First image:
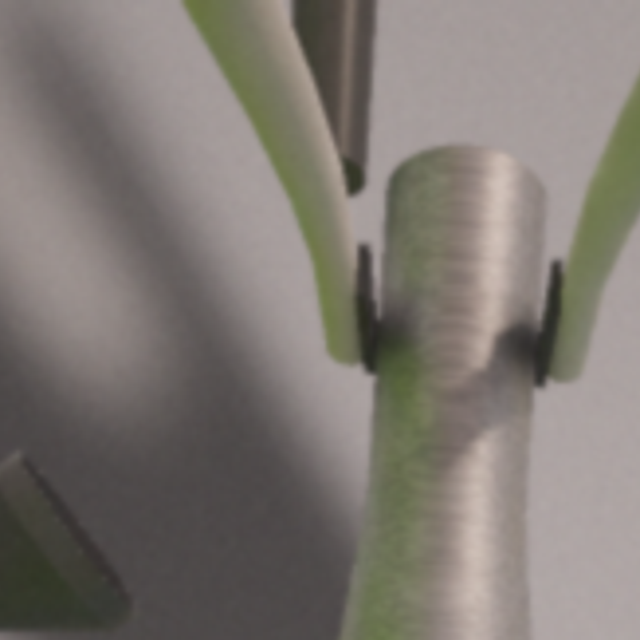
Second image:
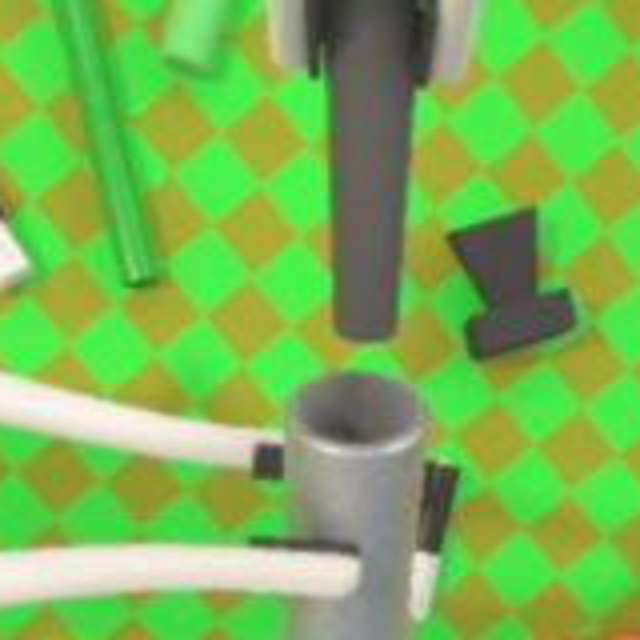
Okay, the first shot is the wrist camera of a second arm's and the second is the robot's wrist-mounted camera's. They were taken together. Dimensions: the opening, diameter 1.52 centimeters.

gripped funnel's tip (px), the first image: [328, 177]
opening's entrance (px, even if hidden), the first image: [467, 197]
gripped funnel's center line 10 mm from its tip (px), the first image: [331, 84]
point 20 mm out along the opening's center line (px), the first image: [479, 13]
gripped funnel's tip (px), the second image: [365, 327]
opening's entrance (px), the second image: [356, 408]
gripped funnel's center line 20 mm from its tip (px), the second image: [368, 181]
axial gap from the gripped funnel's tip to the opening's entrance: 1.9 mm
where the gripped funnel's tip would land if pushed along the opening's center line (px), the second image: [365, 339]
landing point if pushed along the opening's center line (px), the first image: [327, 194]
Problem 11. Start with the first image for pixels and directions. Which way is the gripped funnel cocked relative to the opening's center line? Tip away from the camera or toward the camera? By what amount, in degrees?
1.3° away
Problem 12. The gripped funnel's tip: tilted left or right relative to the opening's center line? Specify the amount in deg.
1.4° right
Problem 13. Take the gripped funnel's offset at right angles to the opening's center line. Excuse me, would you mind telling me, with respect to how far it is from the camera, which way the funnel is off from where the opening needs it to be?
Too far from the camera
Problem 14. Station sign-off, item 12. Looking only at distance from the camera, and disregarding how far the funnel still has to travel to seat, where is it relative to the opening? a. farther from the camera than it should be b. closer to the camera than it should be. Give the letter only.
a
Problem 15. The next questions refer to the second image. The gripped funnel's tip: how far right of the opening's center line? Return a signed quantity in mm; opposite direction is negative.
0.7
